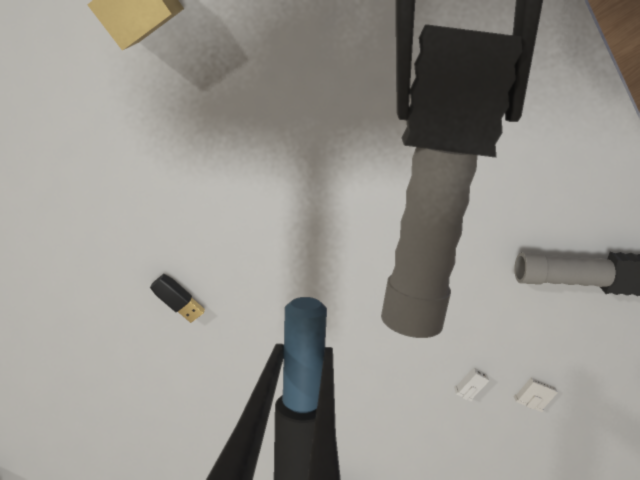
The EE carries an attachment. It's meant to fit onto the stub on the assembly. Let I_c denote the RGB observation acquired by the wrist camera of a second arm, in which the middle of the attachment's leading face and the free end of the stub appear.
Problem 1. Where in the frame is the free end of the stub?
(306, 303)

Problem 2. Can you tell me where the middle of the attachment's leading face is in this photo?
(411, 321)

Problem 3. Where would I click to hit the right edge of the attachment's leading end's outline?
(442, 326)

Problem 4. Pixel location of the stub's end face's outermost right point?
(321, 304)

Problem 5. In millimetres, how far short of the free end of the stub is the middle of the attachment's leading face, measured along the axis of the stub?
1.5 mm

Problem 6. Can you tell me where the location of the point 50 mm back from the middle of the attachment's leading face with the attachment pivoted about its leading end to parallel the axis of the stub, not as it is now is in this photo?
(428, 155)

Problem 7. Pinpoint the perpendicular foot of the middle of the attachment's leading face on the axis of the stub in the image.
(306, 298)

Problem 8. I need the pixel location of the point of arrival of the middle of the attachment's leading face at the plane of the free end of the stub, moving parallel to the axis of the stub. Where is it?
(411, 326)

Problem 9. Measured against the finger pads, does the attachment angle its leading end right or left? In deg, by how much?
Left, 6°

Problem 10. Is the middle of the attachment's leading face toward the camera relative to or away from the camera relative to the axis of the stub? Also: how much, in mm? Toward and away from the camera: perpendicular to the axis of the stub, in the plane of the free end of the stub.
Toward, 10.8 mm

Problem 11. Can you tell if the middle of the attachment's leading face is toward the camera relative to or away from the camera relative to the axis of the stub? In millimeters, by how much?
Toward, 10.8 mm

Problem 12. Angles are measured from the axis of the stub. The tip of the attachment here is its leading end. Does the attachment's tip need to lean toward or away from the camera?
It needs to lean toward the camera.

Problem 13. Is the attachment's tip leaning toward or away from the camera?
It's leaning away from the camera.

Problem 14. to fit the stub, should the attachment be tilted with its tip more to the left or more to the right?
right

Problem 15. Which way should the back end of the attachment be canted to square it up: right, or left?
It should be canted left.
